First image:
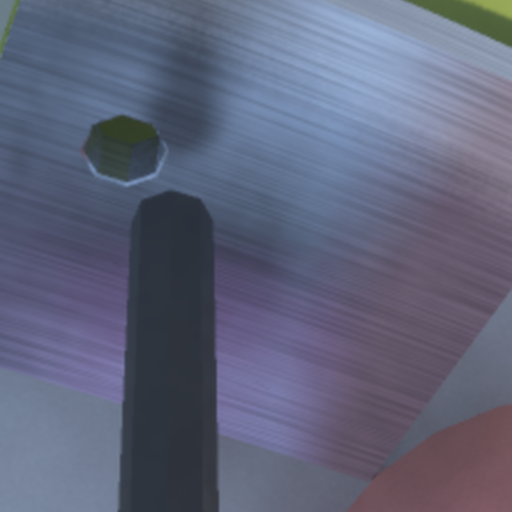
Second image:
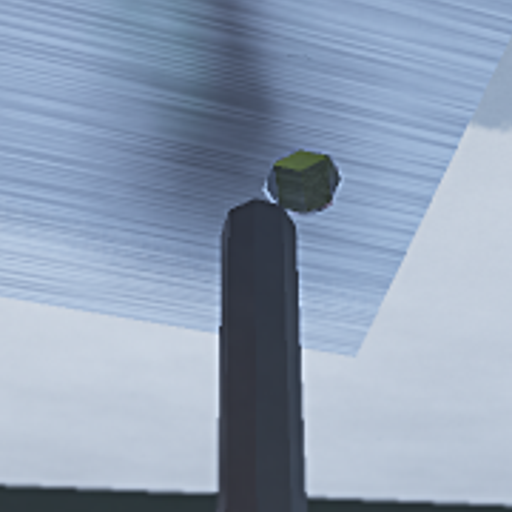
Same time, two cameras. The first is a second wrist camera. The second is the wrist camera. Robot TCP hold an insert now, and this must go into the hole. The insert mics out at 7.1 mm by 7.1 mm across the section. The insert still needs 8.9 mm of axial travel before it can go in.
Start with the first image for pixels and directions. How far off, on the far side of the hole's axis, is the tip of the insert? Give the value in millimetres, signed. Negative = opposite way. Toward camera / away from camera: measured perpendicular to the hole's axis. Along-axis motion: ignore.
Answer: 1.4

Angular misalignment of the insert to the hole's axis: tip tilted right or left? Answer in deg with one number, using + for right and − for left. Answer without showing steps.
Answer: -3.3

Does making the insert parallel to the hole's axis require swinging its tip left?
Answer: no

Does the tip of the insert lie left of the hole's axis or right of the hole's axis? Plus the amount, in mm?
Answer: 5.4 mm right

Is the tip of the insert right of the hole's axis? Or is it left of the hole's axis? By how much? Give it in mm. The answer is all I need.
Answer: 5.4 mm right

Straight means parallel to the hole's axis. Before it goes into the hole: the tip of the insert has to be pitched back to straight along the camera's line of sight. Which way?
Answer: Away from the lens
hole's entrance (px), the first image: [124, 150]
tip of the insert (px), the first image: [172, 221]
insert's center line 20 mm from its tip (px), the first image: [170, 371]
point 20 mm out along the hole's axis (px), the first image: [104, 276]
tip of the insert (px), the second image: [258, 230]
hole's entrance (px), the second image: [303, 184]
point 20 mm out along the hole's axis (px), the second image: [320, 319]
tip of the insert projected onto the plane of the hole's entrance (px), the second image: [253, 173]
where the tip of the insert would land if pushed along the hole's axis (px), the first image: [177, 169]

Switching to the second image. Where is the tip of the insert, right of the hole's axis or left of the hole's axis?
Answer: left
